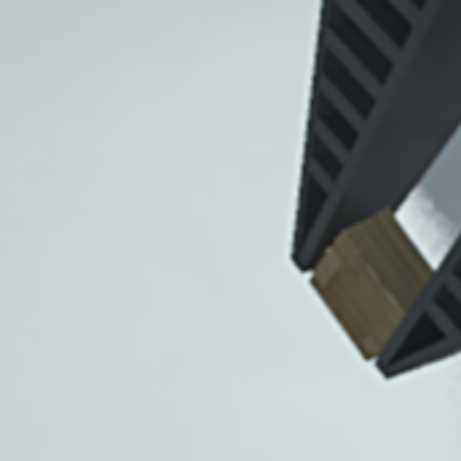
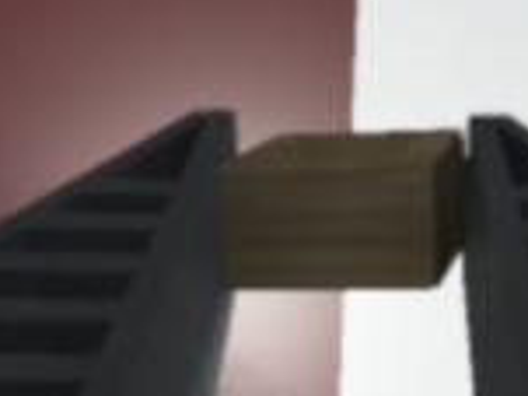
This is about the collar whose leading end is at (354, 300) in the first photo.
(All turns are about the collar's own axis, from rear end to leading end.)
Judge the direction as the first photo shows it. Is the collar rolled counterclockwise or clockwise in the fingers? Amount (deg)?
Clockwise, 13 degrees
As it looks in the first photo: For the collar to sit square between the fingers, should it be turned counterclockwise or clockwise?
Counterclockwise
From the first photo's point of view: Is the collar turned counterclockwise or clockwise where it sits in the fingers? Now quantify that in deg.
Clockwise, 13 degrees
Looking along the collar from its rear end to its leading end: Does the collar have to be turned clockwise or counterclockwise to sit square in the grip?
Clockwise
